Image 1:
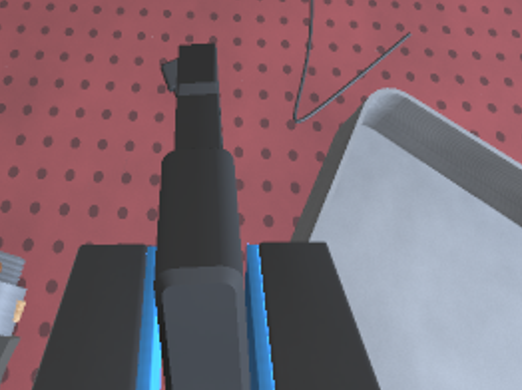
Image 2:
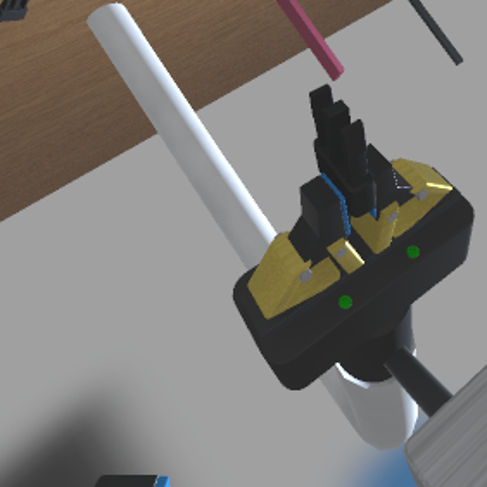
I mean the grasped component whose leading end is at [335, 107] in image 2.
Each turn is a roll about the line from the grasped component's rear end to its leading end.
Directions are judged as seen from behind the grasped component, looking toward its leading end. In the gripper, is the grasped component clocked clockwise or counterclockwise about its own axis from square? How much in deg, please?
3.0° counterclockwise

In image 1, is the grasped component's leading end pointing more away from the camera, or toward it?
Away

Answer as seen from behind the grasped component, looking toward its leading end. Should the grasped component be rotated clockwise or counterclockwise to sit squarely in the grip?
Clockwise

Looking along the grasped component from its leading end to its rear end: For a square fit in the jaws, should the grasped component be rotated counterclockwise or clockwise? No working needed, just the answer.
Counterclockwise
